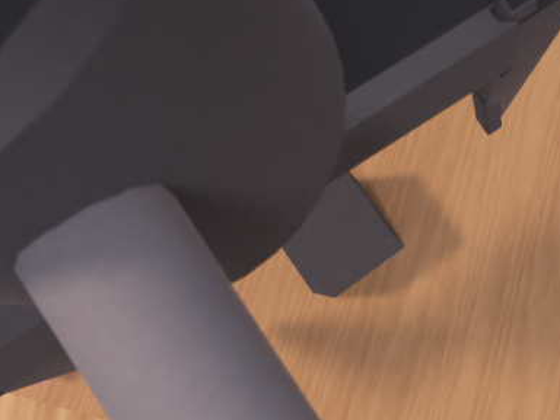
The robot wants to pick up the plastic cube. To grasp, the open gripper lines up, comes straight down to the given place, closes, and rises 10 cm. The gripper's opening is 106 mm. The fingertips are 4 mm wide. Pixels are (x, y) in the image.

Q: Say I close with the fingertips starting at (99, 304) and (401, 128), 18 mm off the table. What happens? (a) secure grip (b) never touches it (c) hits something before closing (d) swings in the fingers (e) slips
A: e
